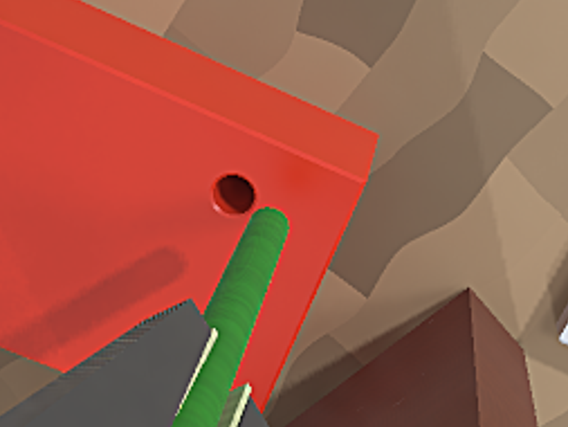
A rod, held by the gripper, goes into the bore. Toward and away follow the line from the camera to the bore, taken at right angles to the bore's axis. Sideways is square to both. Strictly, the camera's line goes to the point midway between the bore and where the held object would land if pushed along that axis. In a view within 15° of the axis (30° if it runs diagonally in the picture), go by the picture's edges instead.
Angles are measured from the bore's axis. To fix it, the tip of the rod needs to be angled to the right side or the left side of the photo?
It needs to be angled to the right side.

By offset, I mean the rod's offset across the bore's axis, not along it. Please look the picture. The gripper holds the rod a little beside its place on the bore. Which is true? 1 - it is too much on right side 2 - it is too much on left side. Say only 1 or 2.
1

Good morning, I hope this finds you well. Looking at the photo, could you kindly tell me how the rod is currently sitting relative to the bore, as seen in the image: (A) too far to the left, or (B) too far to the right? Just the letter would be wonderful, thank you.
B
